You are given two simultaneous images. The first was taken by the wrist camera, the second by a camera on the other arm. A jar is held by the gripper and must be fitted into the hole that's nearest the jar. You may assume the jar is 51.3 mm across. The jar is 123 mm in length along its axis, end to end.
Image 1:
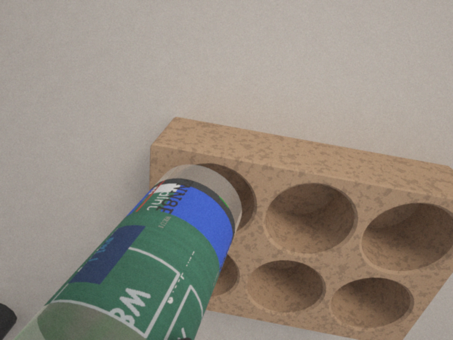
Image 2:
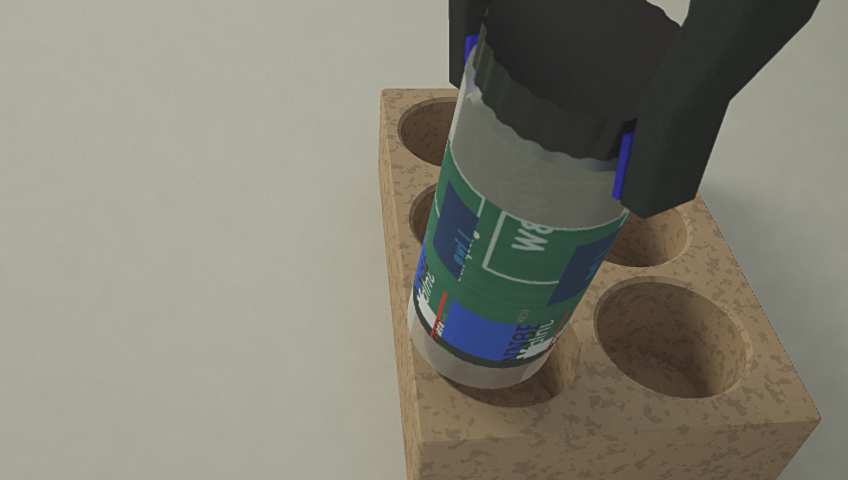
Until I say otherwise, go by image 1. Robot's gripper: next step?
Swing the jar's back end 9° right and 5° toward the camera, pivoting on its leading end. Shift the jar 7.0 mm right and 11.6 mm away from the camera. Then push it straight in.

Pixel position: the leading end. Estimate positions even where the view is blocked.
[199, 201]

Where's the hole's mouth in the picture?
[210, 204]

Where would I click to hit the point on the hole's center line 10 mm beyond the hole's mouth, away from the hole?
[208, 213]

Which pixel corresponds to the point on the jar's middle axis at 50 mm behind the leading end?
[159, 267]

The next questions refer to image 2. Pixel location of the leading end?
[479, 323]

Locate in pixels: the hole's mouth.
[505, 339]

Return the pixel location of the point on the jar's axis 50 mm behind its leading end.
[513, 237]

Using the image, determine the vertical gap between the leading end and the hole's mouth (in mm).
16.7 mm

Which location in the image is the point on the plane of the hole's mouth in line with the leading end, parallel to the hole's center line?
[474, 353]

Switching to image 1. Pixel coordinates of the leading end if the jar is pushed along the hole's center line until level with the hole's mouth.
[204, 186]

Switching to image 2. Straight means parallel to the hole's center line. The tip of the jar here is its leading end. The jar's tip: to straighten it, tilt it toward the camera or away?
Toward, by 8°.

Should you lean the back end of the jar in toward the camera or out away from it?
away

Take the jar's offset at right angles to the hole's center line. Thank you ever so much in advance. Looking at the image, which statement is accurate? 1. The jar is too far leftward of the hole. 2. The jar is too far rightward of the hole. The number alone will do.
1

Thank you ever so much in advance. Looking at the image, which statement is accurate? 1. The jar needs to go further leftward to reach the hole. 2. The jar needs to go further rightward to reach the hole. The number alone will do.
2

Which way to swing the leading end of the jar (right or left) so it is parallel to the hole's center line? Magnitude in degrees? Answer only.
right, 6°

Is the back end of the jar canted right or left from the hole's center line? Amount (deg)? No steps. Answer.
right, 6°
